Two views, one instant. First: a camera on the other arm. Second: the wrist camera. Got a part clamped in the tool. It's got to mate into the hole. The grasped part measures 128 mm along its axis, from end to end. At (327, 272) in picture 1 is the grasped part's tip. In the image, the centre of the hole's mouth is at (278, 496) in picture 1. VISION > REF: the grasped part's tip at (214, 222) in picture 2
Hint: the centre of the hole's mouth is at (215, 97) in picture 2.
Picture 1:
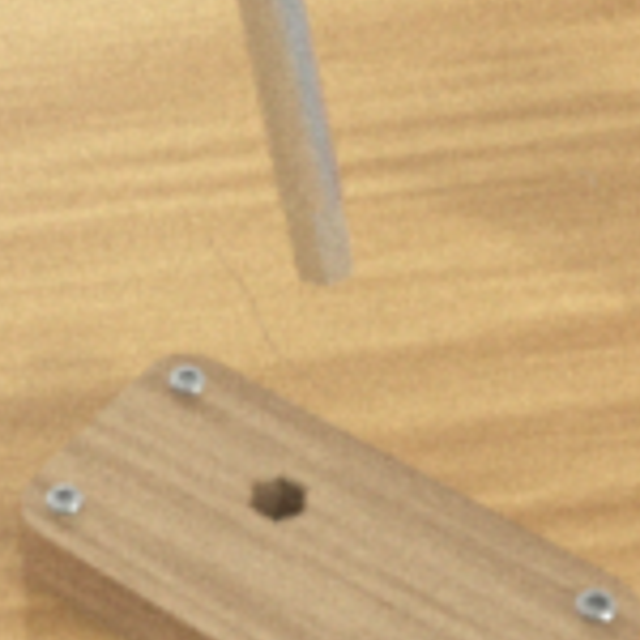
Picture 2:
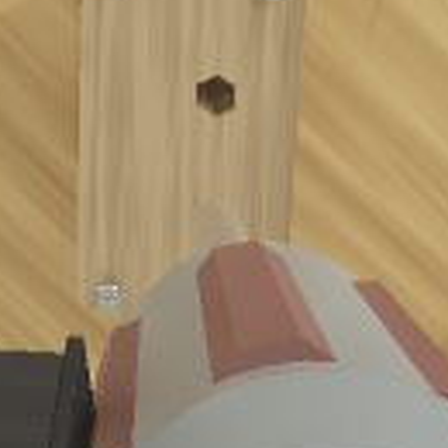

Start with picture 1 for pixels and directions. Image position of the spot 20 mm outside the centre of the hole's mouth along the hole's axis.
(289, 386)
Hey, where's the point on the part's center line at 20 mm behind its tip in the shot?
(295, 119)
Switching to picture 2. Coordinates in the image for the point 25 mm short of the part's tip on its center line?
(222, 251)
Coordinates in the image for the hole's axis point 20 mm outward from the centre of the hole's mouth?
(215, 143)
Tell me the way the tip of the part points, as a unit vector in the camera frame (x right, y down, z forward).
[-0.10, 0.09, 0.99]
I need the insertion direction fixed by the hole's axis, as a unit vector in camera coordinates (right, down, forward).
[-0.05, -0.21, 0.98]
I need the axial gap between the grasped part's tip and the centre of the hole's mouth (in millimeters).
40.9
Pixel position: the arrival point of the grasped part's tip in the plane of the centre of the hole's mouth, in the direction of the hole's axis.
(214, 114)
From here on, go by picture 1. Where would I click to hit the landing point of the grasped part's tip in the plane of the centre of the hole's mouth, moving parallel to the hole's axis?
(299, 508)
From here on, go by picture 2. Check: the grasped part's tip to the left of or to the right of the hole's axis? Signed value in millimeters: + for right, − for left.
-0.1
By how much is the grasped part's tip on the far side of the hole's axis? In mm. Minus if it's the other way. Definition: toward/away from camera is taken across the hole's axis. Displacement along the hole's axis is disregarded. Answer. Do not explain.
3.0
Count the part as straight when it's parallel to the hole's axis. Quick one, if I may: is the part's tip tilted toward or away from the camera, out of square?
Away
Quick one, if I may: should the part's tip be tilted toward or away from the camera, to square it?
Toward
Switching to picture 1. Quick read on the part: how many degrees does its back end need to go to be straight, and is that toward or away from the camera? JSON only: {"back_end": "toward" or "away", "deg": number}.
{"back_end": "toward", "deg": 10}
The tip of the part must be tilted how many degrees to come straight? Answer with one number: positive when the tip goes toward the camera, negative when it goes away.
-10°
